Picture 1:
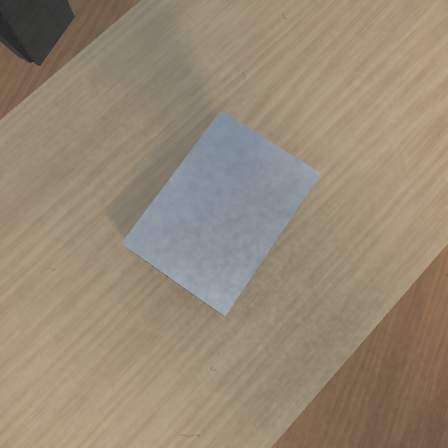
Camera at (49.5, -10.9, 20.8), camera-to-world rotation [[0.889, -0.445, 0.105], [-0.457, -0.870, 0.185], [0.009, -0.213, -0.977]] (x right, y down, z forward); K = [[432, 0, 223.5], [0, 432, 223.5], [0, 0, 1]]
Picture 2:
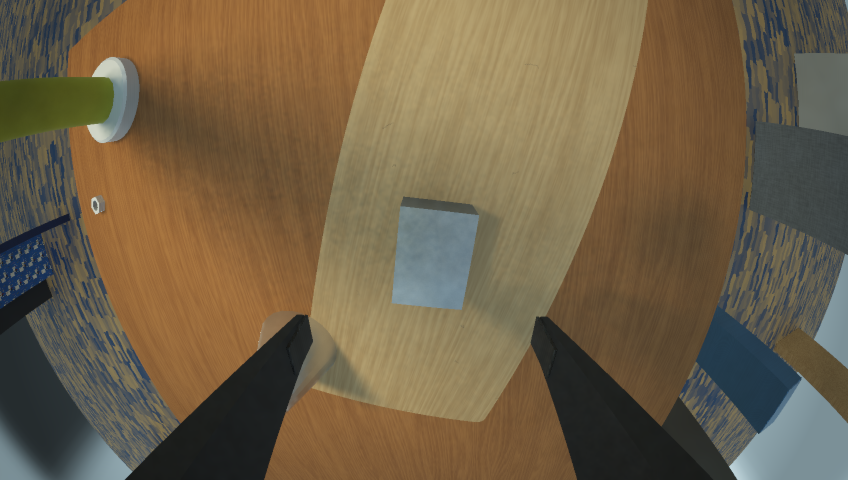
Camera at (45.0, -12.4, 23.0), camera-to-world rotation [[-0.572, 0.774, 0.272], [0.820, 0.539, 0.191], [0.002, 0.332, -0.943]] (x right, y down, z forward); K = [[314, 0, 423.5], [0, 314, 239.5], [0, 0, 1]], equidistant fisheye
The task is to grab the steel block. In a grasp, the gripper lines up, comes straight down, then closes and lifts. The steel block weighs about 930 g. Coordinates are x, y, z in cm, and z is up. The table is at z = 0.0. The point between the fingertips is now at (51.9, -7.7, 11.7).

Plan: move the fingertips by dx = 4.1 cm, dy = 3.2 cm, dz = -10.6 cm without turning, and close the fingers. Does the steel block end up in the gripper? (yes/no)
no
